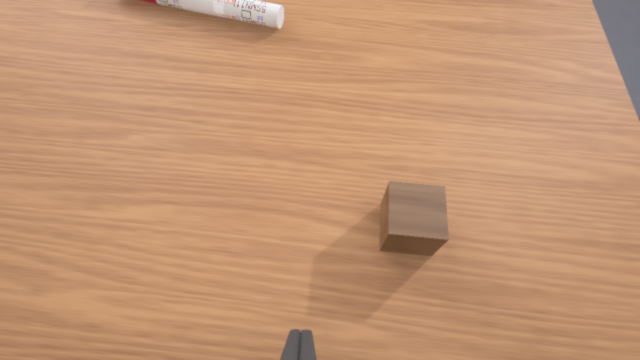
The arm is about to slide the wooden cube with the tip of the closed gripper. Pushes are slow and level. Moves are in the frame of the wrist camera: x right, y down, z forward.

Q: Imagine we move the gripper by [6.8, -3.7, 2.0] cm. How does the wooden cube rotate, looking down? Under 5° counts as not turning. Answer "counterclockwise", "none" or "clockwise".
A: counterclockwise

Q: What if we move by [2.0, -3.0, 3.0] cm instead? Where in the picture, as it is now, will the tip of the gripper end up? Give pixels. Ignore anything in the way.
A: [342, 252]
